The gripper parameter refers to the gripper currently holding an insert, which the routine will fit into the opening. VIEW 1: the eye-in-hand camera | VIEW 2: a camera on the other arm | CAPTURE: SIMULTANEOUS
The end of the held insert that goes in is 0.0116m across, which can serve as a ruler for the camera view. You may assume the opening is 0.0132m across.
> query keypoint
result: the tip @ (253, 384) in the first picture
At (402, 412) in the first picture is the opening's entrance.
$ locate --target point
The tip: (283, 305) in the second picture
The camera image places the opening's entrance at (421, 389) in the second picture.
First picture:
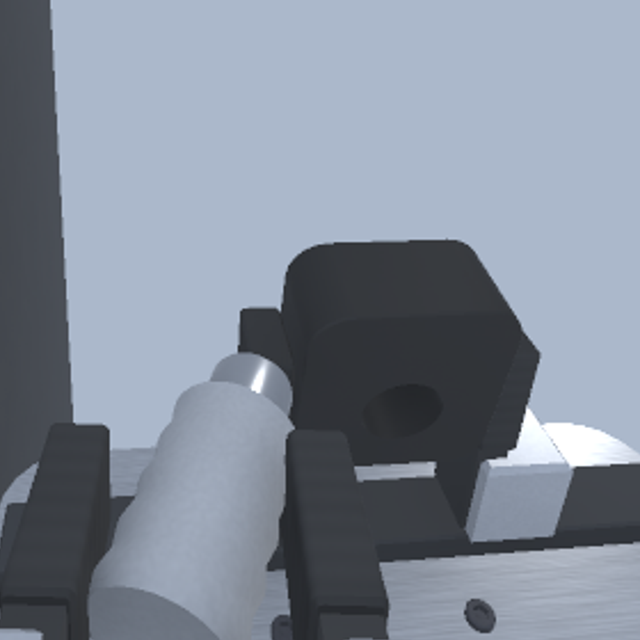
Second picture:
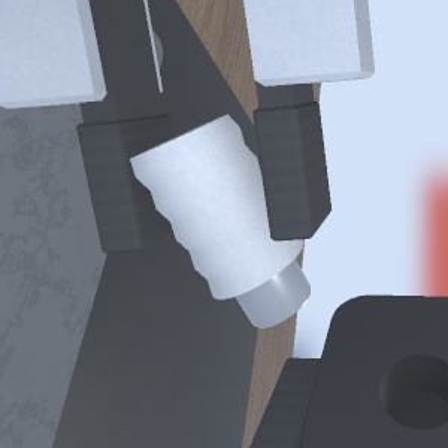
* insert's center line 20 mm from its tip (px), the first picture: (207, 510)
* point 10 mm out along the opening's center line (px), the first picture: (425, 472)
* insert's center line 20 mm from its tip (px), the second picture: (227, 212)
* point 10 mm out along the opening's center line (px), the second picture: (423, 340)
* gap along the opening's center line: 0.0039 m
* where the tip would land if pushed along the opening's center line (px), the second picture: (285, 322)
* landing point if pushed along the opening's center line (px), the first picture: (249, 362)
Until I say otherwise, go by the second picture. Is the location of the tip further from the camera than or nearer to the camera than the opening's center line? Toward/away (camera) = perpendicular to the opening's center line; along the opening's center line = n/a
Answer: further
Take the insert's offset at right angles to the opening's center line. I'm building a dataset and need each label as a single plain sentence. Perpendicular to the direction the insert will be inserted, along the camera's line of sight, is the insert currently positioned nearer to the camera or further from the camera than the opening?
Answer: It is positioned further from the camera.
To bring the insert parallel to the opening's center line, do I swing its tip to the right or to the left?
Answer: left
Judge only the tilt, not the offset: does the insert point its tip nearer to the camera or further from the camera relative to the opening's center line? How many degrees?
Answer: nearer, 11°
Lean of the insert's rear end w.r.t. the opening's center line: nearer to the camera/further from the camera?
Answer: further
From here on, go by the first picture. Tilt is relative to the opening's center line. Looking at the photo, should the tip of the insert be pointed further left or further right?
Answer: It should be pointed further left.
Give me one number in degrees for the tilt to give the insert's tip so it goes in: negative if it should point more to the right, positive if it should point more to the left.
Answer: +21°
